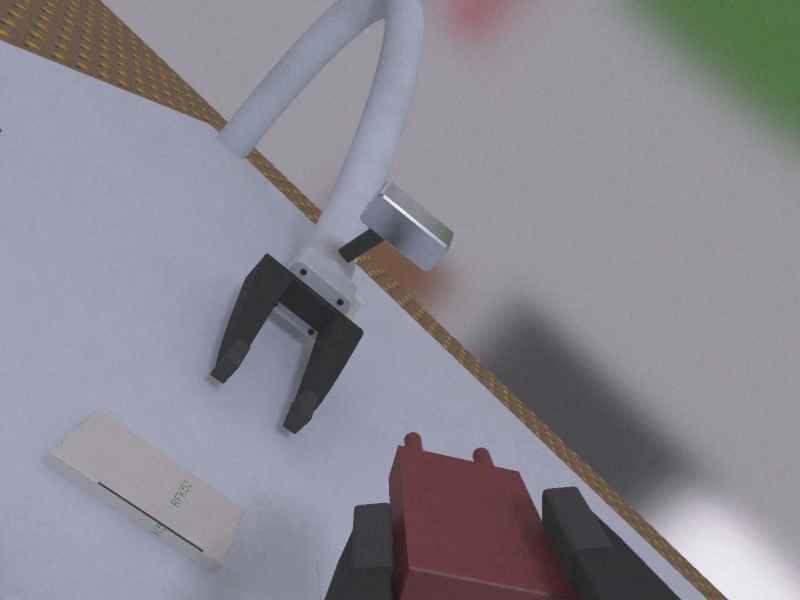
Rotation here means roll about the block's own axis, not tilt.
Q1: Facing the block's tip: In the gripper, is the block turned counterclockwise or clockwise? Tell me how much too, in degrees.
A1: Counterclockwise, 19°
